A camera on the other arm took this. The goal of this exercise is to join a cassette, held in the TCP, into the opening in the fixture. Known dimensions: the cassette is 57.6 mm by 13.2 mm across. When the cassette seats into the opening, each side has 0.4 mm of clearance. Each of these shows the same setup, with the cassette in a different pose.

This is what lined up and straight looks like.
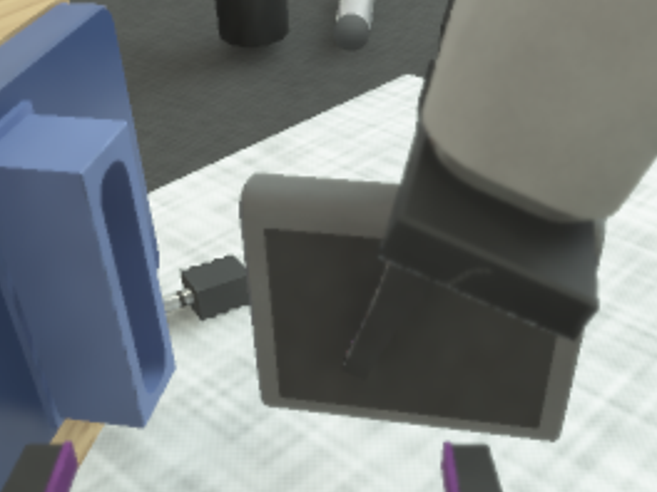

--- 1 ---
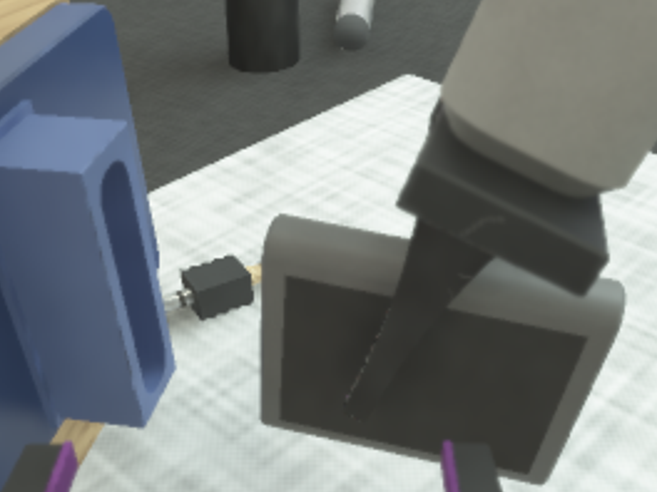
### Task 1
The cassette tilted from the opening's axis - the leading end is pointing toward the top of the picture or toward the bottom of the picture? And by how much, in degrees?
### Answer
6 degrees up

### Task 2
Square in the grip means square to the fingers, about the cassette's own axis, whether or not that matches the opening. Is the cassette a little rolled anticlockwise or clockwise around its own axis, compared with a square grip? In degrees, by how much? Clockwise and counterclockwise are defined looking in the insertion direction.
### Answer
15 degrees anticlockwise

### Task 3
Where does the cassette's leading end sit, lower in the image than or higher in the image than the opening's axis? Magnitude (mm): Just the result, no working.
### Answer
6 mm lower
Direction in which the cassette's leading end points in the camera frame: [-0.97, -0.21, 0.08]

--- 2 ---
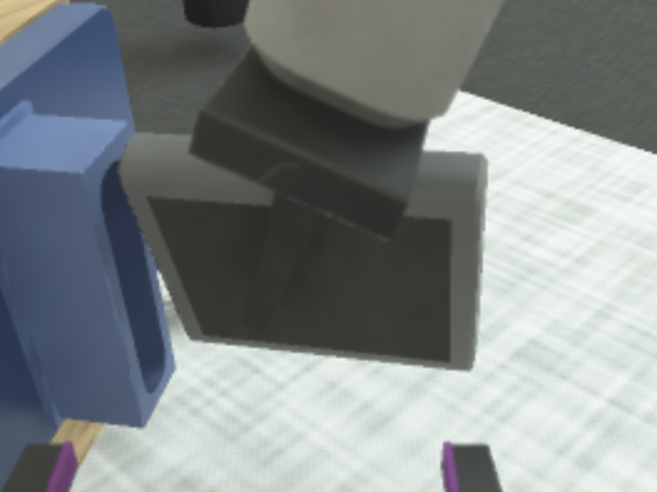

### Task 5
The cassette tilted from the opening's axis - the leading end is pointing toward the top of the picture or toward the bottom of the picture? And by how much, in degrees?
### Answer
0 degrees

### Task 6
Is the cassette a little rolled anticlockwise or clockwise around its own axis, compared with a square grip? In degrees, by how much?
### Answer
15 degrees anticlockwise

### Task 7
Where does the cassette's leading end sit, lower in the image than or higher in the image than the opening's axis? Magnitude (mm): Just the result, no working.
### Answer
9 mm higher
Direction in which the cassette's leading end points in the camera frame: [-0.97, -0.11, 0.20]

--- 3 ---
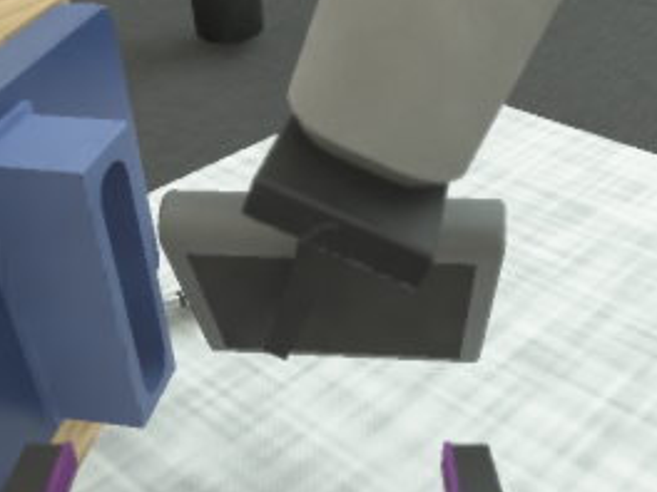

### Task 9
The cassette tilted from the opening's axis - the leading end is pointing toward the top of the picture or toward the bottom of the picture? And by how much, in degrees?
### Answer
3 degrees down

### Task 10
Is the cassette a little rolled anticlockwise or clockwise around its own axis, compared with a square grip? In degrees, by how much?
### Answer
25 degrees anticlockwise

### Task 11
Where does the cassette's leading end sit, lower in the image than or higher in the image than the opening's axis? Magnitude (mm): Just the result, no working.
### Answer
3 mm higher
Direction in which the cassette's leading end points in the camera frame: [-1.00, -0.05, 0.08]

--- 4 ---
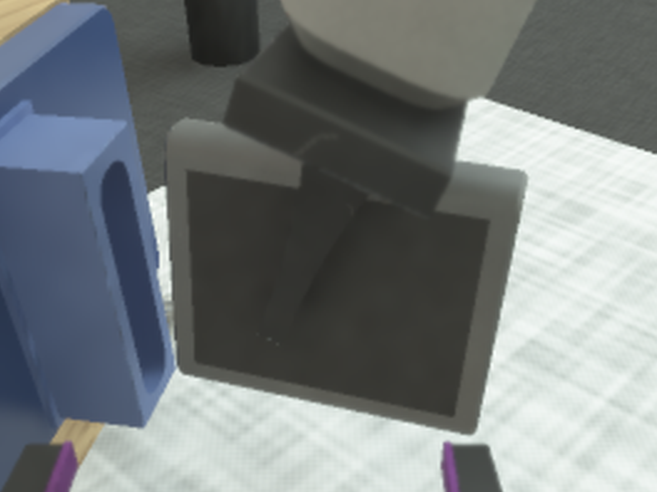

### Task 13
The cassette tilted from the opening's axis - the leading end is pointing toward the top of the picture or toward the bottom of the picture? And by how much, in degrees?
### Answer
5 degrees up

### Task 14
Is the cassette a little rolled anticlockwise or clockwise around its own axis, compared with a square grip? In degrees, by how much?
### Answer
3 degrees clockwise

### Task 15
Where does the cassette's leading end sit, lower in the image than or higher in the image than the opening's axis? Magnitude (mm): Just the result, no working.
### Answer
8 mm higher
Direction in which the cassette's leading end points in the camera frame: [-0.96, -0.20, 0.18]
